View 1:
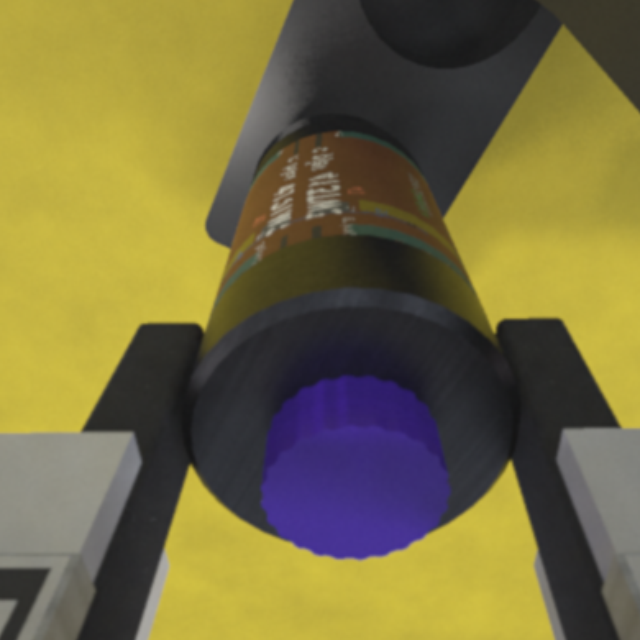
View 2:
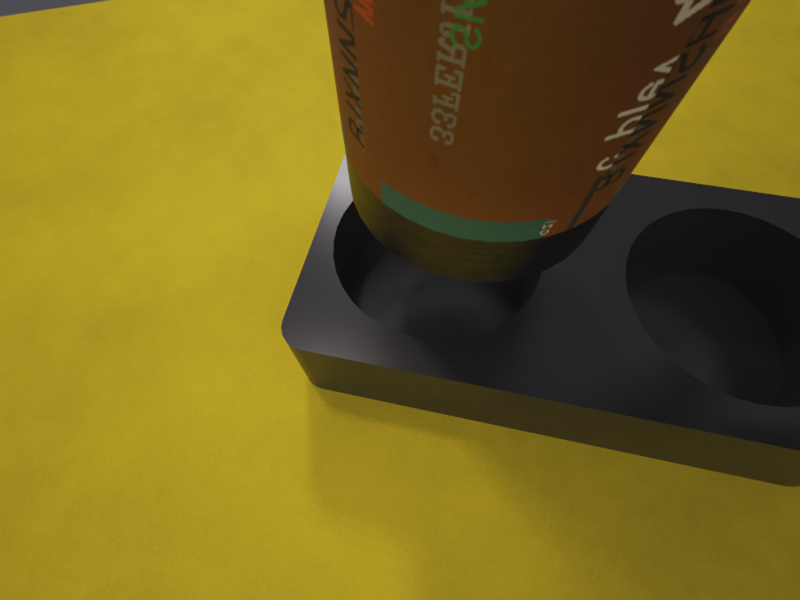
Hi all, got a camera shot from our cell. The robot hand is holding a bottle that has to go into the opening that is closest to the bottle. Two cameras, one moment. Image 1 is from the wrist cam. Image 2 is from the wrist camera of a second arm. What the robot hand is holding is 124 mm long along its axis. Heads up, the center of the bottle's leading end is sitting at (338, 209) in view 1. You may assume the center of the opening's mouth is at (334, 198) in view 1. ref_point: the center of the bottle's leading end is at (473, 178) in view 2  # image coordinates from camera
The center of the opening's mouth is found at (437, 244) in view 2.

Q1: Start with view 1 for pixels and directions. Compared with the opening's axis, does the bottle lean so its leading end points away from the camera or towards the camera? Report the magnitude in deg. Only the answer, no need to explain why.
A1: 0 degrees
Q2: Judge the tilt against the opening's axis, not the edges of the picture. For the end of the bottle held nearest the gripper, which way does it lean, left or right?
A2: right
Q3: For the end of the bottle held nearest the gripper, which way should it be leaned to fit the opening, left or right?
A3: left
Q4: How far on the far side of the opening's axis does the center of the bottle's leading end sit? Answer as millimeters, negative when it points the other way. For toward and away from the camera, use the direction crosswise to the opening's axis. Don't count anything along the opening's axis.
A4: -6
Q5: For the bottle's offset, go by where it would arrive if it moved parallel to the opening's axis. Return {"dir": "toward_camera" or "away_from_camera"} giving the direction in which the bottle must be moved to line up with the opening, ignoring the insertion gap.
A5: {"dir": "away_from_camera"}
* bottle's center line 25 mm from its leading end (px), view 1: (340, 240)
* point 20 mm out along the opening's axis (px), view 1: (333, 219)
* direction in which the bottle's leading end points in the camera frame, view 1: [-0.02, -0.51, 0.86]
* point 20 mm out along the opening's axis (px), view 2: (442, 197)
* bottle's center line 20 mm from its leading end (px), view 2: (489, 108)
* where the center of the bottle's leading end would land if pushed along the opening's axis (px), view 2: (460, 245)
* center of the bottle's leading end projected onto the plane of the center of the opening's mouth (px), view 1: (340, 182)
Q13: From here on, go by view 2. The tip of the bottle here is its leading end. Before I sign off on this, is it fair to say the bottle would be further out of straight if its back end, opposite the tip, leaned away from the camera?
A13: No
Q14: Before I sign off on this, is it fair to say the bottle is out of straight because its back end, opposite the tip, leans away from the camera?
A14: No
